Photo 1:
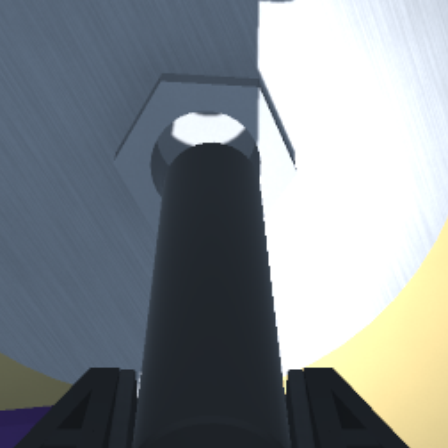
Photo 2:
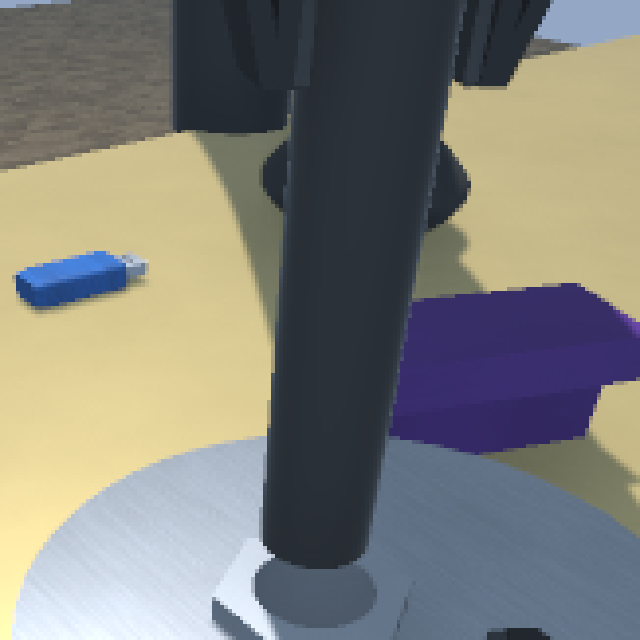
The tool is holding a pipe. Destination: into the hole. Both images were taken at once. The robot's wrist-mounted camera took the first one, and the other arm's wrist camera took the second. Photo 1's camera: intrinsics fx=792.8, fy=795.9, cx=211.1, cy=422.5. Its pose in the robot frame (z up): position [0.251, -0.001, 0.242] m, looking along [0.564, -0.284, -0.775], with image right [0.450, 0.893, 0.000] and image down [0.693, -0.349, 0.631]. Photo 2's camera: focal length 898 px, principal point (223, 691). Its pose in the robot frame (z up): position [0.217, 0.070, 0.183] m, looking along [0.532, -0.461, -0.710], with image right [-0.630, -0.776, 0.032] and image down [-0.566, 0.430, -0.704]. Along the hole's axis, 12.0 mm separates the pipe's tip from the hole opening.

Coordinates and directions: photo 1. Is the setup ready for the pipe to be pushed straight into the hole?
Yes. It's lined up and straight, so slide it straight in.
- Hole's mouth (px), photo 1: (205, 167)
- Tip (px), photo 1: (211, 191)
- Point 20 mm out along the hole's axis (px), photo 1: (205, 207)
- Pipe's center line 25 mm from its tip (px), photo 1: (211, 248)
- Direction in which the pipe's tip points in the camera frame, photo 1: [0.00, -0.63, 0.78]
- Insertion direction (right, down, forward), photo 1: [0.00, -0.63, 0.78]
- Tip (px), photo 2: (314, 536)
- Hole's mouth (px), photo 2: (314, 587)
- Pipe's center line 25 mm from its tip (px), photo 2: (330, 408)
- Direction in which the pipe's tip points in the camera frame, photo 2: [-0.03, 0.70, 0.71]
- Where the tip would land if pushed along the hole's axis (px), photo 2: (307, 588)
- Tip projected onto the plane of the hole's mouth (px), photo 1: (211, 168)
